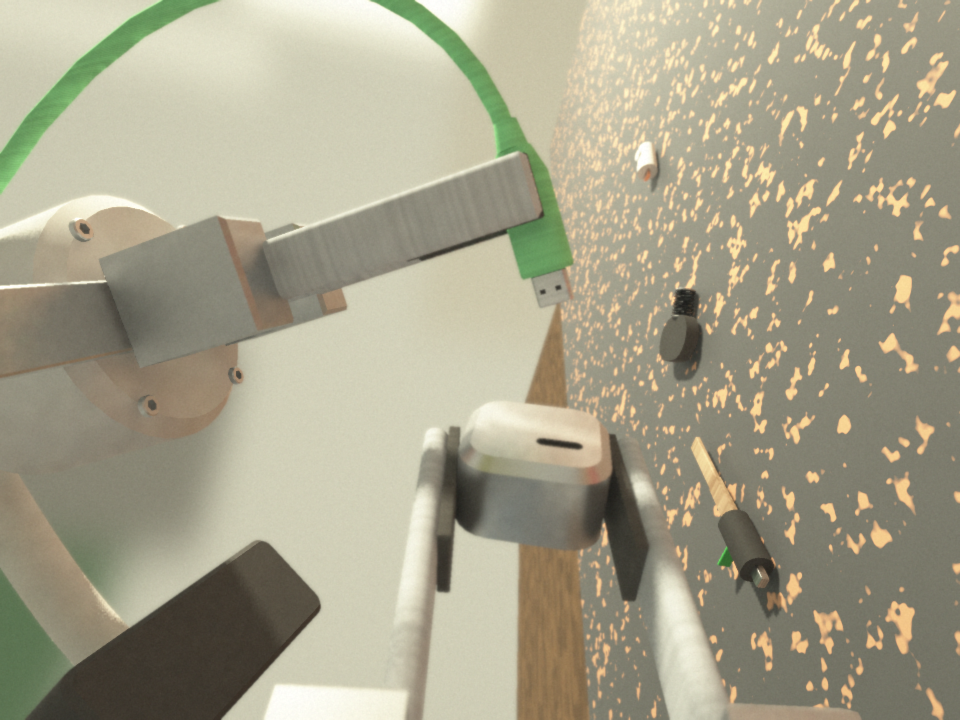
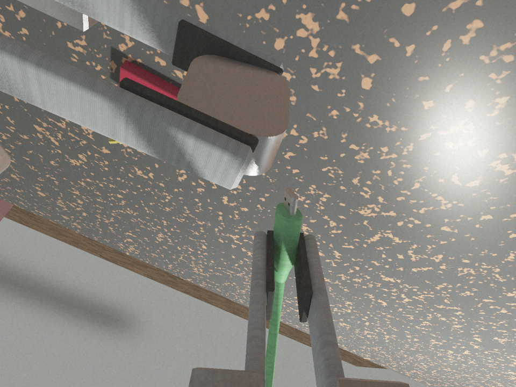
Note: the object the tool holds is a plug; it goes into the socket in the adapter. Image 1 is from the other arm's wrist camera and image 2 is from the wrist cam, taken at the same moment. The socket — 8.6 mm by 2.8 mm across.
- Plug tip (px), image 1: (556, 303)
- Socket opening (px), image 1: (559, 443)
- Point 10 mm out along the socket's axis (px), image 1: (566, 394)
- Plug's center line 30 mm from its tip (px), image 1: (517, 166)
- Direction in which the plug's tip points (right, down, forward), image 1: [0.29, 0.95, 0.13]
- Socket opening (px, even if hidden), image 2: (217, 125)
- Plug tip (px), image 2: (291, 192)
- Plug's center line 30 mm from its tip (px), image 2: (282, 260)
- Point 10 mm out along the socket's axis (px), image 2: (212, 149)
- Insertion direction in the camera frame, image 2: [0.24, -0.58, -0.78]
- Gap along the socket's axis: 17.9 mm
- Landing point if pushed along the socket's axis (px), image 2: (310, 157)
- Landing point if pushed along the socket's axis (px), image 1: (547, 379)

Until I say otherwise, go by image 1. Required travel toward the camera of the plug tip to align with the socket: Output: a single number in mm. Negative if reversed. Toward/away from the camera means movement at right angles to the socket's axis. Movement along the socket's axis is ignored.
29.1

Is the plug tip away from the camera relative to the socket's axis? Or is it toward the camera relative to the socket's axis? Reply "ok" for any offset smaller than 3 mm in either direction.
Away

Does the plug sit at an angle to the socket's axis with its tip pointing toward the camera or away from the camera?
Toward

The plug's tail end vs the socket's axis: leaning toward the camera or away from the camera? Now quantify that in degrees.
Away, 12°

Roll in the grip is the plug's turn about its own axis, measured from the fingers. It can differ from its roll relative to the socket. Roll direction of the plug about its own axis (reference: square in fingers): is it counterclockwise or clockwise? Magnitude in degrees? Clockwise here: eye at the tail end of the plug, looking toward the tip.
Clockwise, 18°

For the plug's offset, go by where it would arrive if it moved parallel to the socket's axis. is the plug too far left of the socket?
yes

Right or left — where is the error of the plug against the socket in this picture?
Left

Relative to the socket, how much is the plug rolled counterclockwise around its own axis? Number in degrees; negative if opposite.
-18

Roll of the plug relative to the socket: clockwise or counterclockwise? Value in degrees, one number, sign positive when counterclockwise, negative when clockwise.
-18

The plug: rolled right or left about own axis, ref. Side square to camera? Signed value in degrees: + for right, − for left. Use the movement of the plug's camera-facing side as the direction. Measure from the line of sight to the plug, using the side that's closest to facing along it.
-22

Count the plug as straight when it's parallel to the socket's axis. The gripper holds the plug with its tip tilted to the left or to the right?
The tip is tilted to the right.

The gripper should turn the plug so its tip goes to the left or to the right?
So the tip goes to the left.
